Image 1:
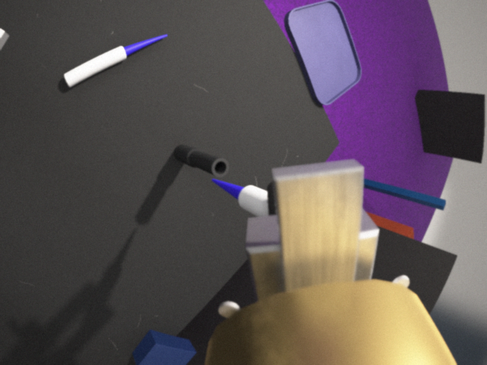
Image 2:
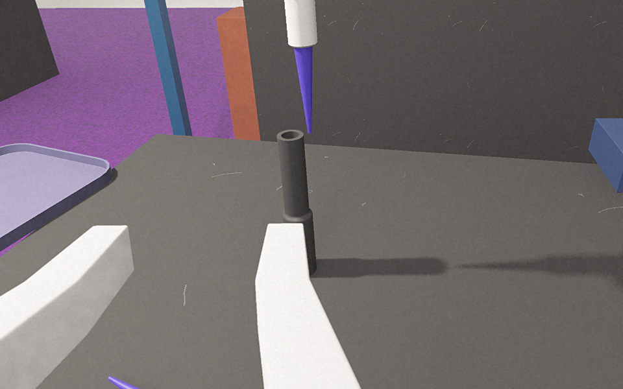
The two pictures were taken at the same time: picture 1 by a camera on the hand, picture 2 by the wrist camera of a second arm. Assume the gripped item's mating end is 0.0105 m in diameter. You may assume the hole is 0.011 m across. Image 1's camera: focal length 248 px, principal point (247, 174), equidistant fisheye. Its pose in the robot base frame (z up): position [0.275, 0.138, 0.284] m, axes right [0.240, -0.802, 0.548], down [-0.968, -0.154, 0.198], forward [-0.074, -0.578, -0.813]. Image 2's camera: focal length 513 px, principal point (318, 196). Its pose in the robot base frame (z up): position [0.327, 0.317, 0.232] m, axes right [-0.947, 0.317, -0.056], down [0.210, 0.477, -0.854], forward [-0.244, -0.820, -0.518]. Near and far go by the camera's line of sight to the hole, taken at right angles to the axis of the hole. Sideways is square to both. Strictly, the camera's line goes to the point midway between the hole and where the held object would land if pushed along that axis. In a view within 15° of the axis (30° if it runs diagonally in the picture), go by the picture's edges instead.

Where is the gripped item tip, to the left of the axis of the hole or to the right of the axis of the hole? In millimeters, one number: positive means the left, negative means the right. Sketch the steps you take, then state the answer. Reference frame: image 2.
Tip at (309, 132), hole at (290, 135)
Gap along the axis ≈ 1.6 mm
Pushed straight in, it lands at (310, 135)
Its miss has a component of 20.0 px to the right
Scale that way ≈ 1.65 px/mm
Offset = 20.0 / 1.65 = 12.1 mm
Answer: -12.1

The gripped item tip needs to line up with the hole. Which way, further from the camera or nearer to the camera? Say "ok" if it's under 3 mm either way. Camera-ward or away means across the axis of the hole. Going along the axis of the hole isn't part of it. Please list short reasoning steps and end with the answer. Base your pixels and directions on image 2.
Image 2: tip at (309, 132), hole at (290, 135)
Image 1: tip at (212, 180), hole at (220, 167)
Let g be the gap along the axis, d the offset away from image 2's camera, and s the offset to the right in image 2
s ≈ 12.1 mm
In image 2 it looks 0.4 mm out along the axis: 0.91 g + 0.41 d - 0.01 s = 0.4
In image 1 it looks -2.3 mm out along the axis: 0.49 g + 0.87 d - 0.1 s = -2.3
Solving: g = 1.5 mm, d = -2.1 mm
Answer: ok

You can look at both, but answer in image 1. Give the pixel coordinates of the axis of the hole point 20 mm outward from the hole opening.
(232, 172)

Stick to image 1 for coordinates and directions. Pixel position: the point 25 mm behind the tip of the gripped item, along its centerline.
(227, 187)

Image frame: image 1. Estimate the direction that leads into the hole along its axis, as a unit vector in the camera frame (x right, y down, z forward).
[-0.55, -0.20, 0.81]

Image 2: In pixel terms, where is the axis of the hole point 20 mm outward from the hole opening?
(287, 103)

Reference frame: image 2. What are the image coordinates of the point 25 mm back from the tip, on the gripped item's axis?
(306, 93)

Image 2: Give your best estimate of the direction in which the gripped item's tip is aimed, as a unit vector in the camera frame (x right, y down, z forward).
[0.06, 0.85, 0.52]

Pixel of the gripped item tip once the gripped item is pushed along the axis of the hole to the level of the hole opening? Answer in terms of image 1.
(212, 179)
